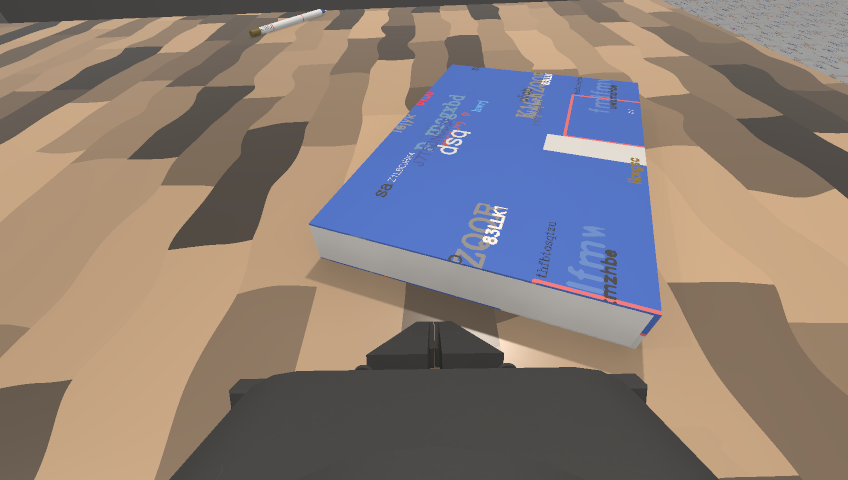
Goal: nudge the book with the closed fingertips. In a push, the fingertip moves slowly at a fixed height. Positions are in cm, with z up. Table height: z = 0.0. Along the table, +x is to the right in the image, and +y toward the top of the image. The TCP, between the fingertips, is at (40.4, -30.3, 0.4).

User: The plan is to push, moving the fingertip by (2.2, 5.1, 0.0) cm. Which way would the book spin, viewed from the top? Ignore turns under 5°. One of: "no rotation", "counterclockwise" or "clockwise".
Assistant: no rotation
